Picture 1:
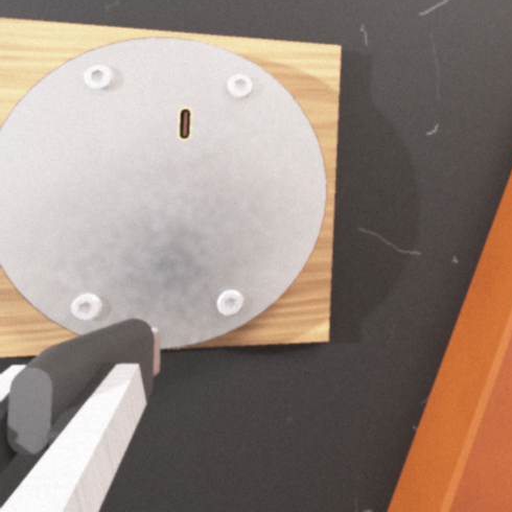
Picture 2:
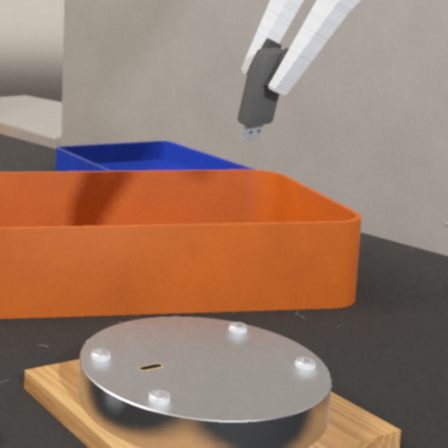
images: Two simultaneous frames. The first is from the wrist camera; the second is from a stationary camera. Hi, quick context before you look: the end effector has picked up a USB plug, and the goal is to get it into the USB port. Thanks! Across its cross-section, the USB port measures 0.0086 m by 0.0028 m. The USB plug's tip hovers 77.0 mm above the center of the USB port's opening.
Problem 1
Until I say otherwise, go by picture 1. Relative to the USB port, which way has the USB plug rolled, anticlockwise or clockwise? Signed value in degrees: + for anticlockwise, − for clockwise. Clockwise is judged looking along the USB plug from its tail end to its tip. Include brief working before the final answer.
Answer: Across its tip, its midline runs from (152, 375) to (154, 328)
Matched to the USB port, that would run from (151, 375) to (155, 328)
So it's rolled about 2° anticlockwise
So: 2
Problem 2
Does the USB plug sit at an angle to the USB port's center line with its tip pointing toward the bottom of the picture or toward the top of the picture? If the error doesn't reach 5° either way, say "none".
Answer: none
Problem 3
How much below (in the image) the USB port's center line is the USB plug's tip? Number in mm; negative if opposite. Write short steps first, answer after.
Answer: Tip at (153, 351), USB port at (185, 123)
Gap along the axis ≈ 77.0 mm
Pushed straight in, it lands at (195, 276)
Its miss has a component of 153.1 px toward the bottom of the picture
Scale that way ≈ 3.58 px/mm
Offset = 153.1 / 3.58 = 42.8 mm
So: 42.8
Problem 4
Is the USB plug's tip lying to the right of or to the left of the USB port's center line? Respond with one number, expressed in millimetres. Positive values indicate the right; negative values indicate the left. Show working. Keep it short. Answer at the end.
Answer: Tip at (153, 351), USB port at (185, 123)
Gap along the axis ≈ 77.0 mm
Pushed straight in, it lands at (195, 276)
Its miss has a component of 12.1 px to the right
Scale that way ≈ 3.9 px/mm
Offset = 12.1 / 3.9 = 3.1 mm
So: 3.1
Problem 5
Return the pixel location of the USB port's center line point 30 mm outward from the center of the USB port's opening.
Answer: (171, 119)
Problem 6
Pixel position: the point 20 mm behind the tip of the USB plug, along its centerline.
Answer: (89, 382)
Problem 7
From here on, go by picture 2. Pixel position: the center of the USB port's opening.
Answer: (150, 367)
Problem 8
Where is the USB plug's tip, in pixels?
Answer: (250, 138)
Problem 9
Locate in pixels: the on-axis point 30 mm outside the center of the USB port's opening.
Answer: (154, 284)
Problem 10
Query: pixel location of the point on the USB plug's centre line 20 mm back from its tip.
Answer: (262, 87)
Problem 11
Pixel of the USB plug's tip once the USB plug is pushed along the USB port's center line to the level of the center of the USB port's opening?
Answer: (238, 342)
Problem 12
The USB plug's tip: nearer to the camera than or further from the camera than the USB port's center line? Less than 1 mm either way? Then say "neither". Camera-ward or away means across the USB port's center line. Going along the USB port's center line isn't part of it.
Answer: further
